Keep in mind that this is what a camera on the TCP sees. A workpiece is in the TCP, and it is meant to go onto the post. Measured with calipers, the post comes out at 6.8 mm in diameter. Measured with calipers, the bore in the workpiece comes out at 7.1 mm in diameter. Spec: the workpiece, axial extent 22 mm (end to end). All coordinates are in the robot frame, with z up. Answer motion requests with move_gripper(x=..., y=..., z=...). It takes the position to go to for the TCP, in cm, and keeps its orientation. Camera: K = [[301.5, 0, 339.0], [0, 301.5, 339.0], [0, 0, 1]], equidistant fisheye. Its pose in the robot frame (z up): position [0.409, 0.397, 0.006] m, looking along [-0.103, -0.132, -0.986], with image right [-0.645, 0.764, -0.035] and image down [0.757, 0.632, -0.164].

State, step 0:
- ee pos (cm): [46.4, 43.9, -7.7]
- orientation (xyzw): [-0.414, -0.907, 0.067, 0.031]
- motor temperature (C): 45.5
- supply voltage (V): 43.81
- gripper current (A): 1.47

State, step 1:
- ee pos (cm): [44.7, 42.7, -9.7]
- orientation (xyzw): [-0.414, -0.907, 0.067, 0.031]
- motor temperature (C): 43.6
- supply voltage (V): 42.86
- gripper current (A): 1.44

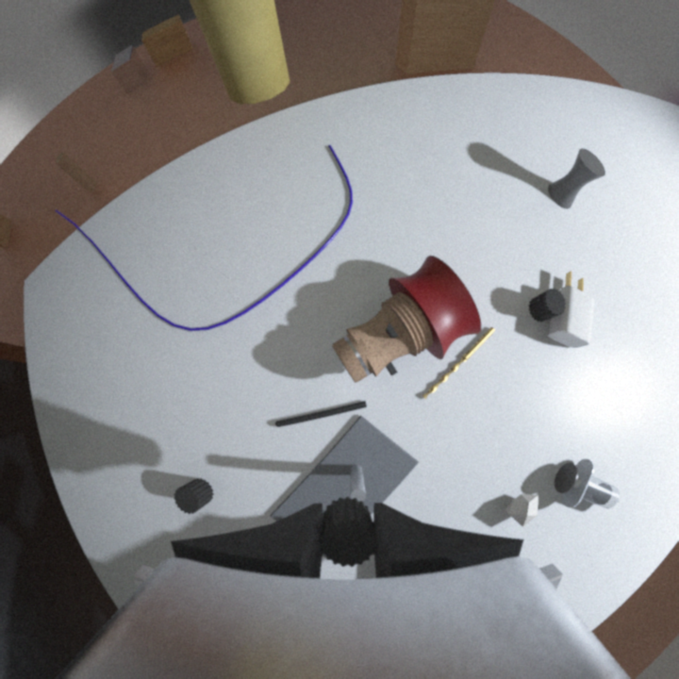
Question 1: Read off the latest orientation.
[-0.414, -0.907, 0.067, 0.031]

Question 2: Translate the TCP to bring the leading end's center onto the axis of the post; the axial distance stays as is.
move_gripper(x=44.3, y=42.9, z=-9.7)
